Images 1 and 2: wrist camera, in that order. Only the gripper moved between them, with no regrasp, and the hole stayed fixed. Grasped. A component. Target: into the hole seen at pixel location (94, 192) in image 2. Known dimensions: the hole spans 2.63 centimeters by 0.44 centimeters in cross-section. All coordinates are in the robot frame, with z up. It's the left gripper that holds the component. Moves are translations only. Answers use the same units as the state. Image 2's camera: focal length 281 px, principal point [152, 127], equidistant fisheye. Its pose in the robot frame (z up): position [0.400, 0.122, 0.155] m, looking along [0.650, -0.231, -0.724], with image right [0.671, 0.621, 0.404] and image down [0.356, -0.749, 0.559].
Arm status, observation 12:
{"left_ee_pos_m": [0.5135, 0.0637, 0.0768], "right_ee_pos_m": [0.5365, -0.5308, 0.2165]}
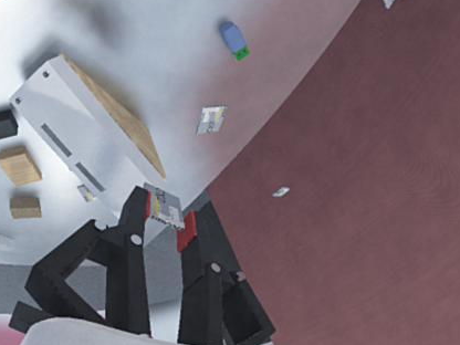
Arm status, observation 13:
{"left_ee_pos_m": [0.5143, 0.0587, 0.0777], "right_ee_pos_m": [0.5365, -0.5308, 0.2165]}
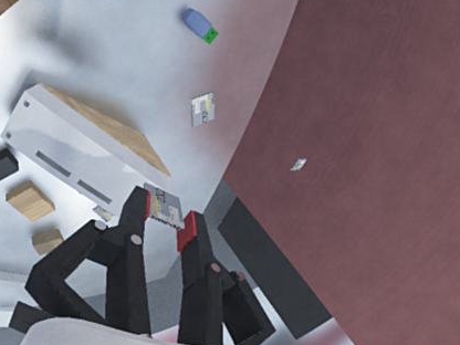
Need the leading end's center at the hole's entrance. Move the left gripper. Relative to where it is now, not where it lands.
[-0.0201, -0.0330, -0.0242]

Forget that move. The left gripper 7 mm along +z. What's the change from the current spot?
[0.0000, 0.0000, 0.0070]
